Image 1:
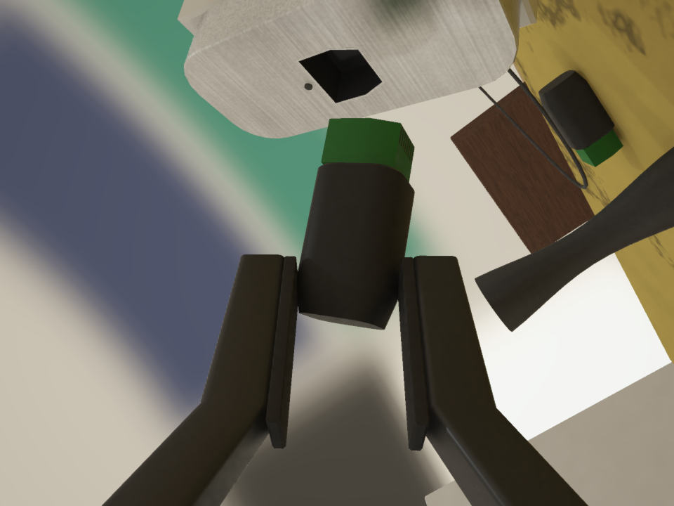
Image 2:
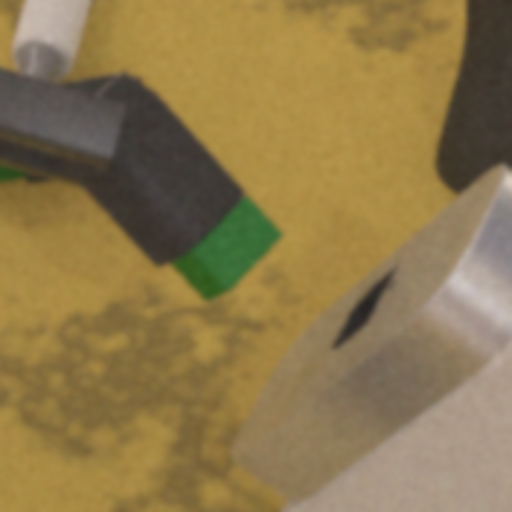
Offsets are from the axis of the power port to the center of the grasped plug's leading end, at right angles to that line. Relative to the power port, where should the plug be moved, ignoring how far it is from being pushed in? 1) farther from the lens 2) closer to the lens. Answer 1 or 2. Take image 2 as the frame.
2
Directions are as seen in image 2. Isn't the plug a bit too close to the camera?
No
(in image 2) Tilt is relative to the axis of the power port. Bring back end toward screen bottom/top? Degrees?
Toward screen bottom, 11.0°
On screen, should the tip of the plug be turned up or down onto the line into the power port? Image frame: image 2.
up
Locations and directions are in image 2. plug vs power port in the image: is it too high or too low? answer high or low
low
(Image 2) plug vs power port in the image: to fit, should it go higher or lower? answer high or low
high
